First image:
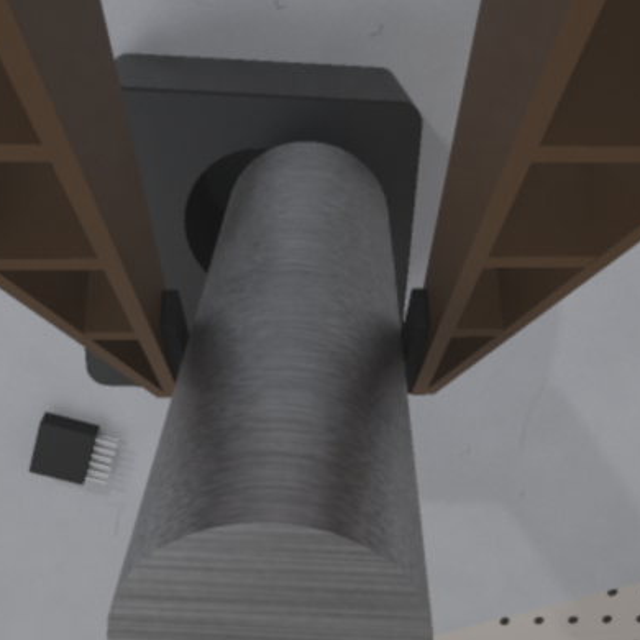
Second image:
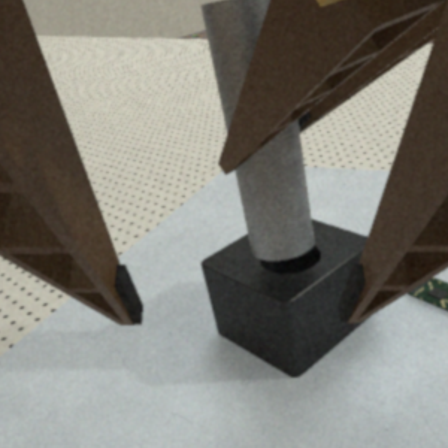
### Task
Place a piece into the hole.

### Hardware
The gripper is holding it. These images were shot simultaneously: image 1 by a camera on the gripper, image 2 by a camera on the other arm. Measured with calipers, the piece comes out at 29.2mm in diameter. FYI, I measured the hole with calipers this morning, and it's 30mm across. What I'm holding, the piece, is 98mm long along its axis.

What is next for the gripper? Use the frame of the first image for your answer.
Tilt the piece's tail end 3 deg right and 6 deg to the near side, pivoting on its leading end. Move the piece 8.7 mm left and 5.0 mm to the far side. Then guide it straight in.
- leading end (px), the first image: (308,220)
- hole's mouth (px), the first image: (261,225)
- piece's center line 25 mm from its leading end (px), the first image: (302,281)
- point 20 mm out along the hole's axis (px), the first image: (258,259)
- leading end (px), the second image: (283,245)
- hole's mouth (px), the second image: (290,256)
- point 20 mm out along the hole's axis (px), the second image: (286,220)
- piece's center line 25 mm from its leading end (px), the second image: (274,193)
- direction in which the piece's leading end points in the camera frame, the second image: [0.17, 0.84, 0.52]
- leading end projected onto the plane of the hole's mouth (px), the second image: (285,268)
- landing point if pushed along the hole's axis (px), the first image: (307,201)
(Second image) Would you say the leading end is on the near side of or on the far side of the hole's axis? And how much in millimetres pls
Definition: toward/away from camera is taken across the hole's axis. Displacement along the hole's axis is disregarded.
9.6 mm to the near side
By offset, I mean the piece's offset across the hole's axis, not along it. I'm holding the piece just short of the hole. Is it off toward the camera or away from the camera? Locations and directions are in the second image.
It's off toward the camera.
